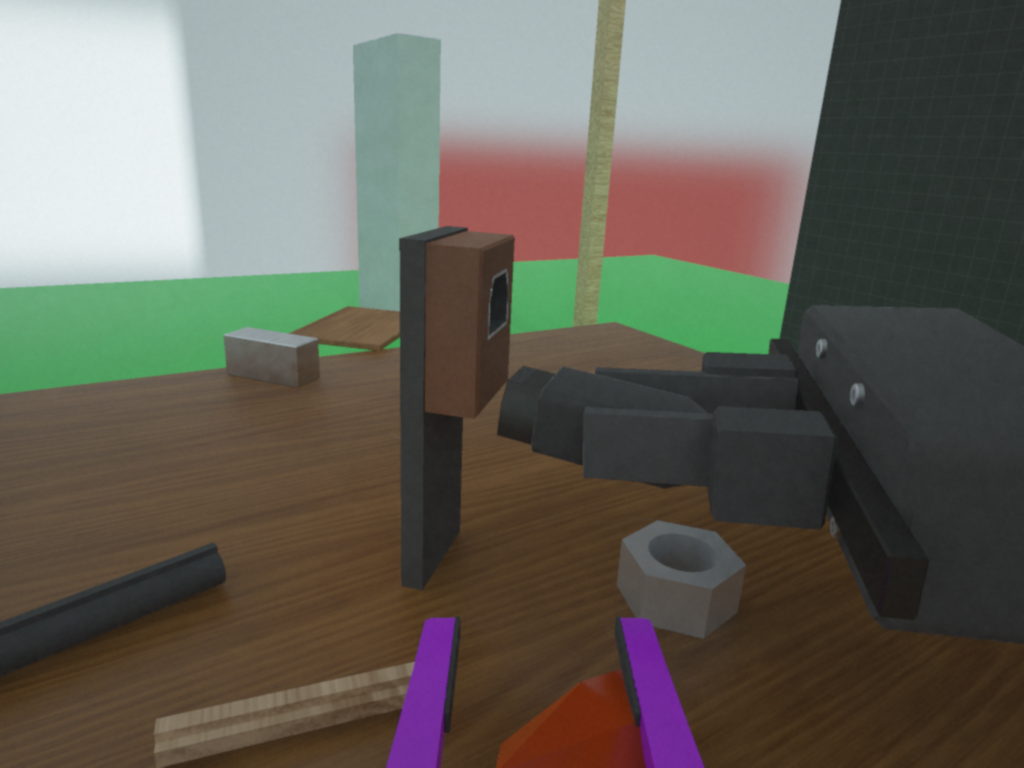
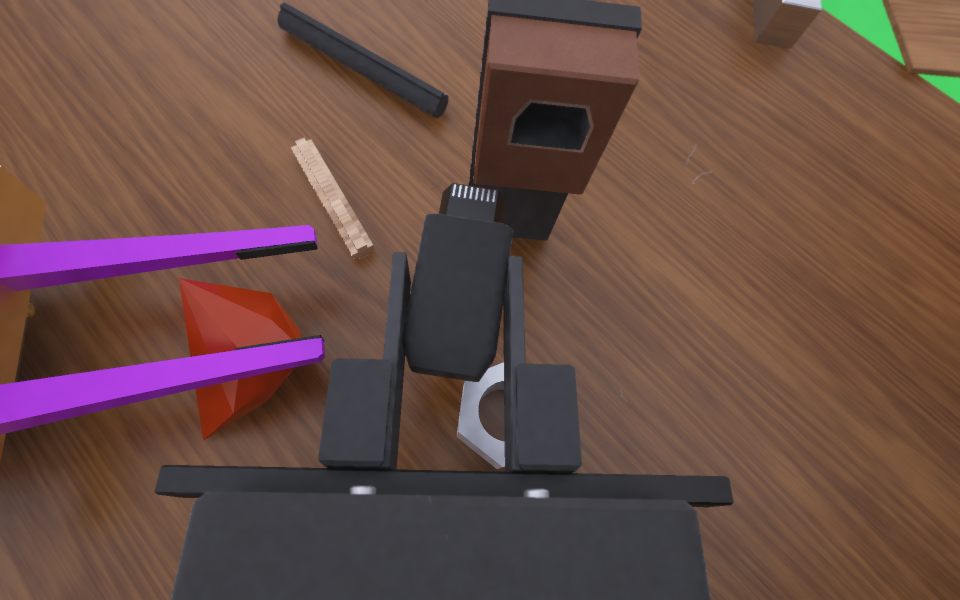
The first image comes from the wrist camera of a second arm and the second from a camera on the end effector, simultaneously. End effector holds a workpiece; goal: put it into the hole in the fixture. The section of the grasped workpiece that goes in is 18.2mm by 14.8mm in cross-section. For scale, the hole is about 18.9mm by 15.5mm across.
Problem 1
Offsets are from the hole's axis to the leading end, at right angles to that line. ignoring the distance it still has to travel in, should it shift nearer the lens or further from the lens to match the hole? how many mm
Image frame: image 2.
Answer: nearer the lens, 19.9 mm
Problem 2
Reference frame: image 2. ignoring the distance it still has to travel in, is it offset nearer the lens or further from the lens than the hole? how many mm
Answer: further from the lens, 19.9 mm
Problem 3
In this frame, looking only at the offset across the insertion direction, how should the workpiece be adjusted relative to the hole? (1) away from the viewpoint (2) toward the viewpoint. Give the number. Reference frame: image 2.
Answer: 2
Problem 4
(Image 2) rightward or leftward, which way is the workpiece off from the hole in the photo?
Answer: leftward
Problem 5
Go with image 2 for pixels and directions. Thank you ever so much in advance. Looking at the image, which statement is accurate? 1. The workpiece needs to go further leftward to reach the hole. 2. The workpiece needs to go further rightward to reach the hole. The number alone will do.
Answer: 2
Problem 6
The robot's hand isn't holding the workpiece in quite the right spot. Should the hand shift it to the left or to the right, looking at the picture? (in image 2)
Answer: It should shift it to the right.
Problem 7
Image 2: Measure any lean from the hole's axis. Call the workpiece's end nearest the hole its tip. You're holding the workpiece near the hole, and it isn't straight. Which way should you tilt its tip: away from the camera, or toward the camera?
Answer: away
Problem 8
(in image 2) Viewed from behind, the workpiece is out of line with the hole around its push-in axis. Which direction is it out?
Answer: Counterclockwise
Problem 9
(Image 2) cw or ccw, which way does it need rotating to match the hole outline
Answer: cw
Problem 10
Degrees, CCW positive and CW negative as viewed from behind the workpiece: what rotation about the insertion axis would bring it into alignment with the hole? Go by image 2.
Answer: -2°
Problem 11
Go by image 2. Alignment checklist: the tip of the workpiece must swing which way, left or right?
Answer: left
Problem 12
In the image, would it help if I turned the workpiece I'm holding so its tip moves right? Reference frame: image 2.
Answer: No
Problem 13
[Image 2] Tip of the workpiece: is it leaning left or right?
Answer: Right.
